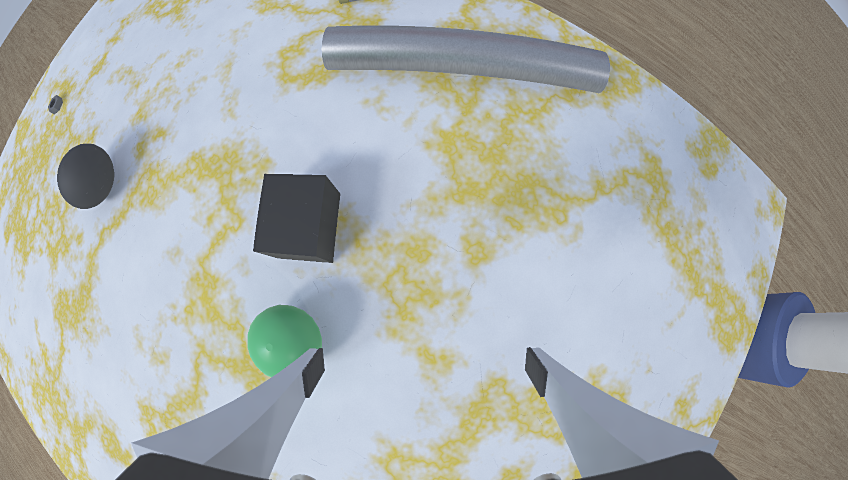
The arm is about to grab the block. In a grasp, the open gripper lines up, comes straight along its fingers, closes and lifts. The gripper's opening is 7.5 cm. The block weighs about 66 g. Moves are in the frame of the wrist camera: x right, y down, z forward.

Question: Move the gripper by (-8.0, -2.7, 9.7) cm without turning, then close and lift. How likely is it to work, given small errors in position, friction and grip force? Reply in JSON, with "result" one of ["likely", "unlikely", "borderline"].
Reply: {"result": "borderline"}
